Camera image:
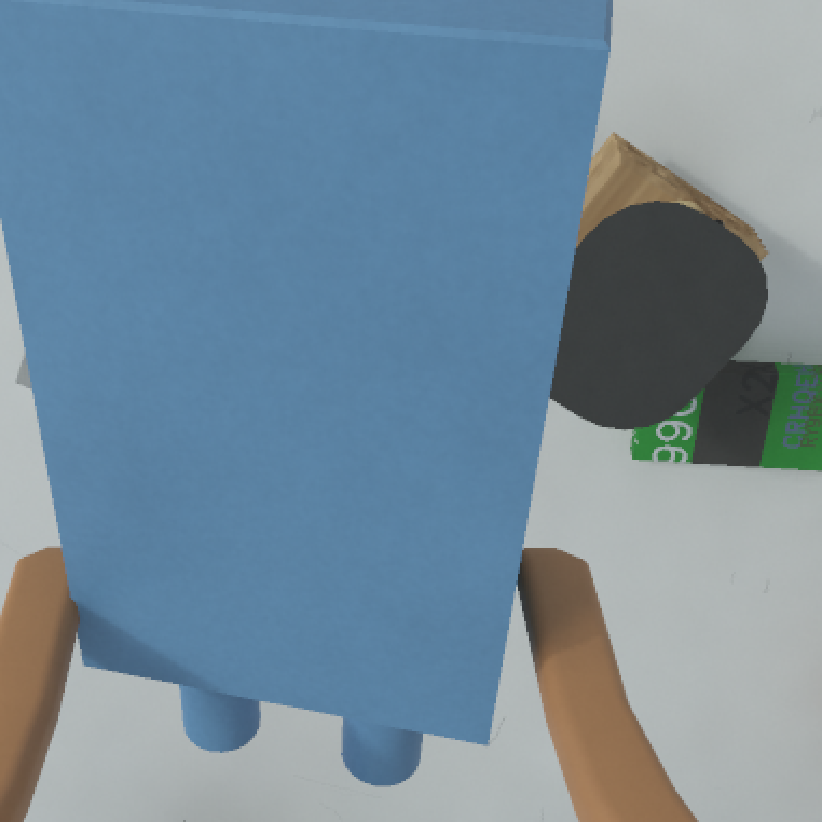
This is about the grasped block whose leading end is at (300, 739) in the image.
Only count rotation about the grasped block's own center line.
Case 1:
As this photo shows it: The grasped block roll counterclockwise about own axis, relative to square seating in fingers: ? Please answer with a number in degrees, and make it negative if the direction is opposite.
-13.6
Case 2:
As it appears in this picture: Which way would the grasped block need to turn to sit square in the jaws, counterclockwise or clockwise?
Counterclockwise
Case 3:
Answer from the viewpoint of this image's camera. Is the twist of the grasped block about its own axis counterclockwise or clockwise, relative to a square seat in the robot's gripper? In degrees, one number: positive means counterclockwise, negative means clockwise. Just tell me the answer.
-13.6
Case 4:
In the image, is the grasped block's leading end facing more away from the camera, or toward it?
Away
